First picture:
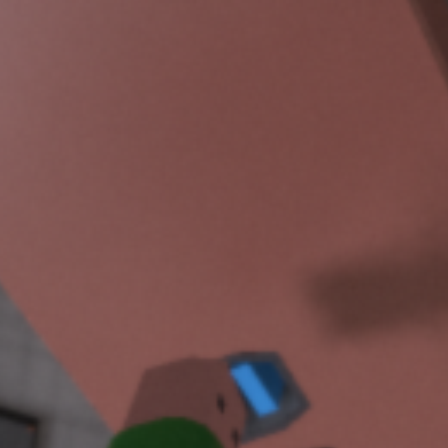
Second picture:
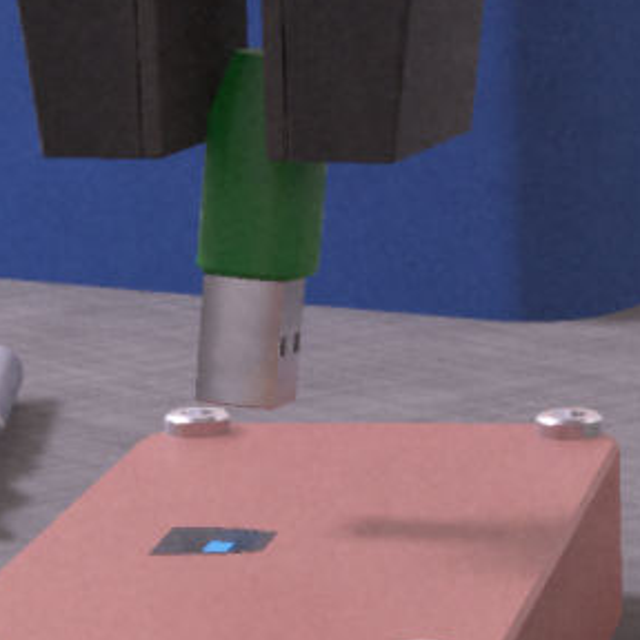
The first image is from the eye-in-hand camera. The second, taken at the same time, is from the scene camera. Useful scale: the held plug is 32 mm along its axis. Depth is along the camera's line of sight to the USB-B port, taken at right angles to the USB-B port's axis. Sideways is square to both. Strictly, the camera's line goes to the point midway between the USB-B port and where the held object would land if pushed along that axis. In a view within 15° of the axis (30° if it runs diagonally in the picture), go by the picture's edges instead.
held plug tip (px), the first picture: (198, 394)
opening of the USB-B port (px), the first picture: (252, 394)
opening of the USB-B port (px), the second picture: (215, 541)
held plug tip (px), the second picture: (247, 401)
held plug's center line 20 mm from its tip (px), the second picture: (264, 185)
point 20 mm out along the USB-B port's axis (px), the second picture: (207, 323)
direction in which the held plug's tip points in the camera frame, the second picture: [-0.07, 0.98, 0.16]
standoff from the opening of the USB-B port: 11.2 mm
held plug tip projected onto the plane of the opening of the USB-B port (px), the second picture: (251, 520)
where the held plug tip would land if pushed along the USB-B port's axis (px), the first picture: (223, 325)

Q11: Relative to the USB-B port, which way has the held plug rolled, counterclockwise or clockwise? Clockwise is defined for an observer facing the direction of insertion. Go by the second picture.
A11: clockwise

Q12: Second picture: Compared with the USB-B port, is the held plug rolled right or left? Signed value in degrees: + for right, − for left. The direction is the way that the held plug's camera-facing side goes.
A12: -10

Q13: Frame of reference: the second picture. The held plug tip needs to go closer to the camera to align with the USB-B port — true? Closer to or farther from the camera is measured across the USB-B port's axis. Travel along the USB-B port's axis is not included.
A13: yes

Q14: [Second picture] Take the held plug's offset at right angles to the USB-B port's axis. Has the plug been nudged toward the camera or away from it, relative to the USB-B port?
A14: Away from it

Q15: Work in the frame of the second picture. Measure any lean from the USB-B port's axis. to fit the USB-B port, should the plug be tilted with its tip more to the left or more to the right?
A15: right

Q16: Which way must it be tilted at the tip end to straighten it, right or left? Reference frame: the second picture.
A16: right

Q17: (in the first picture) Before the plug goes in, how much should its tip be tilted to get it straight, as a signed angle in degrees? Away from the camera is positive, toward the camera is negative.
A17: -6°

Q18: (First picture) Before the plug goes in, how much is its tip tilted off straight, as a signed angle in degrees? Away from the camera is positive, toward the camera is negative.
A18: +6°
